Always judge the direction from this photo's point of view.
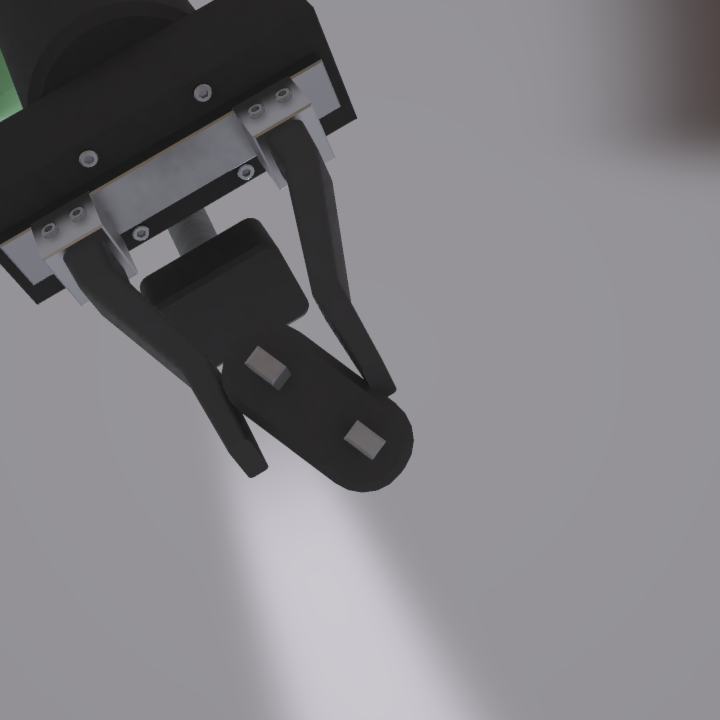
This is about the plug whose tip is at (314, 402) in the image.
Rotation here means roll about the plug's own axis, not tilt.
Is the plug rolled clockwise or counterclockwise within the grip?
counterclockwise
